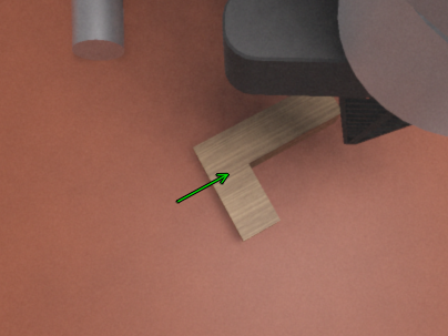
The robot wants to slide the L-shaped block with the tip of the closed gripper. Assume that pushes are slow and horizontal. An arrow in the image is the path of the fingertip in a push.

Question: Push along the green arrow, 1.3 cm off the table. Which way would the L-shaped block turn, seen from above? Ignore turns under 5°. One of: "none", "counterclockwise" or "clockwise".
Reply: none
